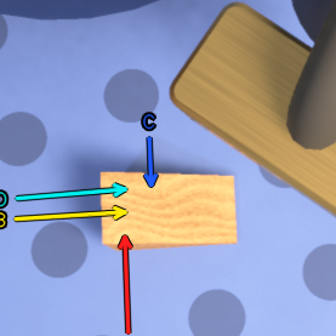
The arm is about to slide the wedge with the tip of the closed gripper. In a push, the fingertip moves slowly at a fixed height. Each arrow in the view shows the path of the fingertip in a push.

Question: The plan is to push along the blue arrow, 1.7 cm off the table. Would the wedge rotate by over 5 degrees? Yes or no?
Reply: No
